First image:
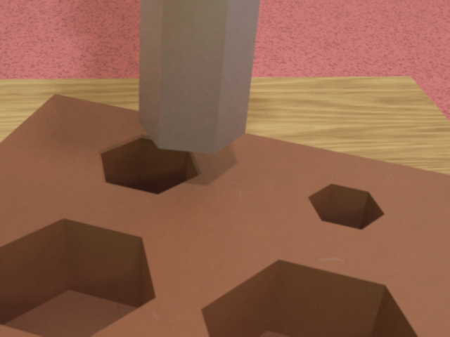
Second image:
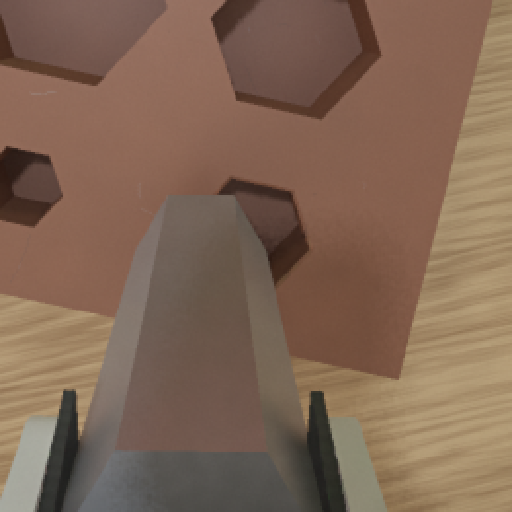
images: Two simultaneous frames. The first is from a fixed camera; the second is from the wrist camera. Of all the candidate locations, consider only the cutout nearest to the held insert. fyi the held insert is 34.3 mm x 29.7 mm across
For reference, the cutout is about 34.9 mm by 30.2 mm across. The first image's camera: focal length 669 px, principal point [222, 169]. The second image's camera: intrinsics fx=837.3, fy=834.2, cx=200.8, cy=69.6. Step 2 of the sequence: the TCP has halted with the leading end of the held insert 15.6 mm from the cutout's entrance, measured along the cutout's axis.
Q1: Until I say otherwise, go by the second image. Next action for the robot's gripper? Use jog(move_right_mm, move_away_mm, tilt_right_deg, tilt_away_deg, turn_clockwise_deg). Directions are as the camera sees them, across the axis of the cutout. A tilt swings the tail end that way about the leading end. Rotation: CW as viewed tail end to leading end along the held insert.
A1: jog(13.7, 2.3, 0, 0, 12)
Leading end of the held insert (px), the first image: [191, 127]
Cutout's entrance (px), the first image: [148, 162]
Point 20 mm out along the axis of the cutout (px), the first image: [149, 109]
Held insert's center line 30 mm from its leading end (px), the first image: [197, 39]
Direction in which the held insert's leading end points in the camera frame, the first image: [-0.08, 0.83, 0.55]
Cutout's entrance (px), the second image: [249, 237]
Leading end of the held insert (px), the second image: [200, 249]
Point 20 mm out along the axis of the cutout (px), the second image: [254, 258]
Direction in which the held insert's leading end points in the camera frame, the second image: [0.01, -0.08, 1.00]
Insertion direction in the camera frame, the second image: [0.00, -0.07, 1.00]
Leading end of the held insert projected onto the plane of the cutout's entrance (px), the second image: [200, 233]
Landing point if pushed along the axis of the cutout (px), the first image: [189, 167]
